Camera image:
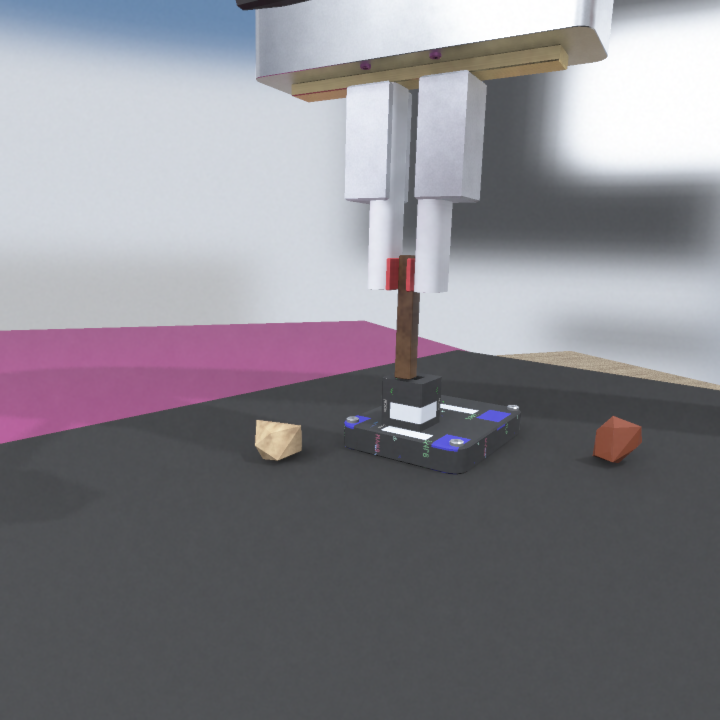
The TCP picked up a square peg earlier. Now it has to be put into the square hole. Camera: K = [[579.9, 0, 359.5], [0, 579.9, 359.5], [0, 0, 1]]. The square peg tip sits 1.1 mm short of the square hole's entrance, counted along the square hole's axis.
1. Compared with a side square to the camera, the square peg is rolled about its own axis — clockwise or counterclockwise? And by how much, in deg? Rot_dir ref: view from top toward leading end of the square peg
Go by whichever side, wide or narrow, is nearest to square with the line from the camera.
Hard to tell from this view: somewhere between 32° clockwise and 4° clockwise. A closer look or another angle would help.
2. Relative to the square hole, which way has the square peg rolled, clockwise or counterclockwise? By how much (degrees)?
Unclear from this view: somewhere between 3° clockwise and 24° counterclockwise. I'd look again from closer, or from another side.
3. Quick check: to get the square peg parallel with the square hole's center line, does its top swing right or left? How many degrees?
0°
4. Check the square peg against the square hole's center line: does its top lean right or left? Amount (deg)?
0°
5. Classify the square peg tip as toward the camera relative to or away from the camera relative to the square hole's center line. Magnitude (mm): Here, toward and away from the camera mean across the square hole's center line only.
Hard to tell from this view: somewhere between 13.0 mm toward and 2.0 mm toward. I'd look again from closer, or from another side.
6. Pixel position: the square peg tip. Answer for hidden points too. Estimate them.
(405, 377)
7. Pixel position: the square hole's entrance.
(412, 377)
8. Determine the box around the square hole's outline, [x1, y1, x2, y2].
[399, 374, 425, 380]
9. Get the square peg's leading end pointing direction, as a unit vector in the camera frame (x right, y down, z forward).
[-0.03, 0.98, 0.19]
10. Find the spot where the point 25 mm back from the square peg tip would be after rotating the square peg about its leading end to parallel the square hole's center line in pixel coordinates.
(407, 328)
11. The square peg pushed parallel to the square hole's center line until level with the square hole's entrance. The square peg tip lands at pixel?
(405, 379)
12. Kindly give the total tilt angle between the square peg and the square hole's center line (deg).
0°
